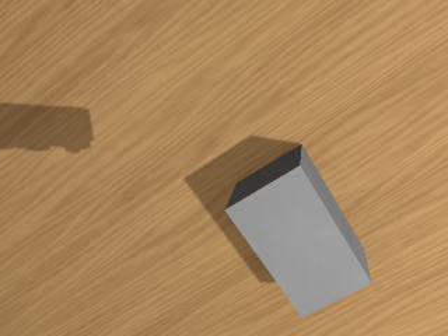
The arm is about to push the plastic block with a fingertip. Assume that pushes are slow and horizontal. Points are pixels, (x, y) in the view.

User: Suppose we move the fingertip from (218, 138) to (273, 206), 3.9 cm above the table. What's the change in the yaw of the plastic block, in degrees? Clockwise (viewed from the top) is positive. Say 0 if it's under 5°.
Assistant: 0
